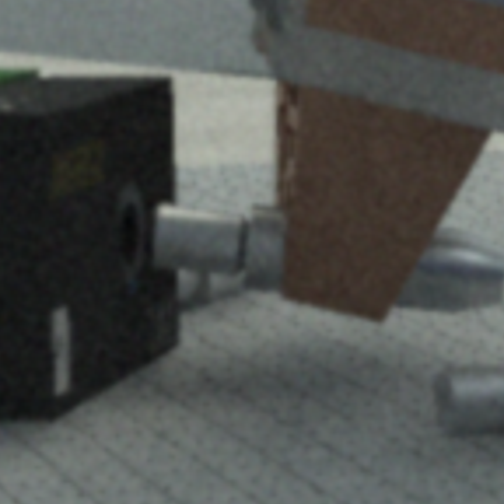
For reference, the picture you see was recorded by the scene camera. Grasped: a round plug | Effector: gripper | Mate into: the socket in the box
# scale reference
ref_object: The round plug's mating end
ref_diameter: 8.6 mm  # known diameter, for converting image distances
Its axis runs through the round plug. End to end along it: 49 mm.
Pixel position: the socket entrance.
(129, 233)

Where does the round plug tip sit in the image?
(148, 234)

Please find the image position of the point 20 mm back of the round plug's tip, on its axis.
(291, 251)

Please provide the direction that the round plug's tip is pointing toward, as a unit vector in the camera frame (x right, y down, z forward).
[-0.99, -0.11, 0.07]

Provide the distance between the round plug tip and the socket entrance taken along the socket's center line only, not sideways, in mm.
2 mm

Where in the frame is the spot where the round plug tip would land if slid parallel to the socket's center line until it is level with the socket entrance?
(137, 234)

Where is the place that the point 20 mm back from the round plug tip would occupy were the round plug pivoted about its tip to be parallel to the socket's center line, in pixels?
(288, 235)

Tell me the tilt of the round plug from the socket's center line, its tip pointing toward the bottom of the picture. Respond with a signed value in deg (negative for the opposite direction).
-6

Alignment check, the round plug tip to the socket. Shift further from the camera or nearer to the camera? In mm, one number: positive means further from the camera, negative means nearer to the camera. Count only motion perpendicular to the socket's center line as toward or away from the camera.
-4

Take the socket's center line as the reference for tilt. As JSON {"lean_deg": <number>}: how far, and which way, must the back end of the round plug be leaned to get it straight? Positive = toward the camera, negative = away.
{"lean_deg": 12}

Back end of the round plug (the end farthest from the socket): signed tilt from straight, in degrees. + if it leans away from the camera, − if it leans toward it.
12°

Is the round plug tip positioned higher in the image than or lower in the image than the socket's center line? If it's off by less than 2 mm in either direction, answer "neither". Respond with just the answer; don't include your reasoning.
neither

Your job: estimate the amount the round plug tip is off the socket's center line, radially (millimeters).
4 mm
